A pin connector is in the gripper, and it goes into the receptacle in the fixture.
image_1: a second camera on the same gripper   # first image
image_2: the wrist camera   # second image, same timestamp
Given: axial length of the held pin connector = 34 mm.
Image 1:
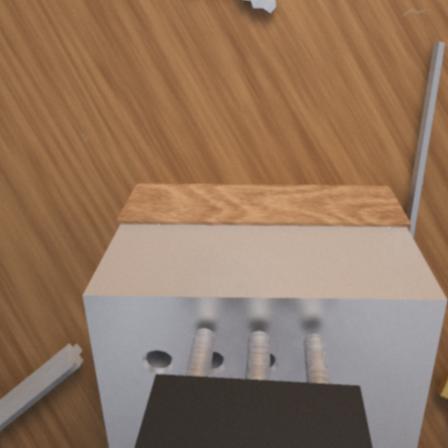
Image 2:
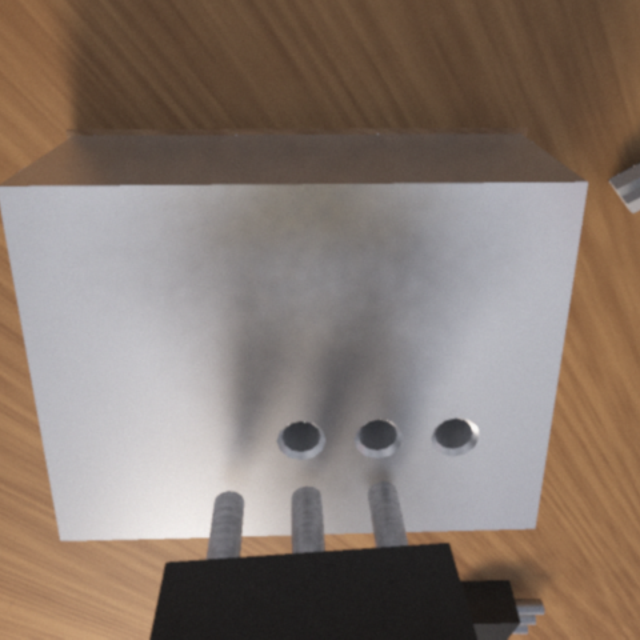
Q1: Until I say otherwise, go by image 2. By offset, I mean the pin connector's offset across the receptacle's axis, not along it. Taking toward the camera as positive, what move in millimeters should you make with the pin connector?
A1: 8.8 mm
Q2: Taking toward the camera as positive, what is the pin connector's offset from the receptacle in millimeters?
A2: -8.8 mm
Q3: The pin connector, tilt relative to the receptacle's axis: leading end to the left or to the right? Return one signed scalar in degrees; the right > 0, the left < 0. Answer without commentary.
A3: -2.3
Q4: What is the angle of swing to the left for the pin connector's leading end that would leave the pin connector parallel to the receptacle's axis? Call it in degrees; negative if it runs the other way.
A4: -2.3
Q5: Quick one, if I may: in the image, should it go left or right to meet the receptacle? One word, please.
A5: right
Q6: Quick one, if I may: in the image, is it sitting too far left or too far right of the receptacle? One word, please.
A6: left
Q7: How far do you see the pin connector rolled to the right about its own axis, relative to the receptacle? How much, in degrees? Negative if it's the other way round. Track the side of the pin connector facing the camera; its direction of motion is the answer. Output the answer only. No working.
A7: 0.0
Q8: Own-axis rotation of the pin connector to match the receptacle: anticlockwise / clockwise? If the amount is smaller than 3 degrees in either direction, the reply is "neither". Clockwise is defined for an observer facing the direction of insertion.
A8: neither
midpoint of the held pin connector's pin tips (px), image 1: [259, 339]
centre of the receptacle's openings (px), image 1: [210, 362]
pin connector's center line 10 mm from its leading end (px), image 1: [257, 389]
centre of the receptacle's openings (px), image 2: [378, 439]
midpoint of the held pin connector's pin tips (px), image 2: [306, 497]
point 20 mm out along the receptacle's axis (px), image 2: [400, 582]
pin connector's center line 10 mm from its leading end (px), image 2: [309, 566]
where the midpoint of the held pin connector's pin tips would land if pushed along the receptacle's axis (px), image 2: [306, 488]
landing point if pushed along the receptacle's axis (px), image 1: [259, 332]
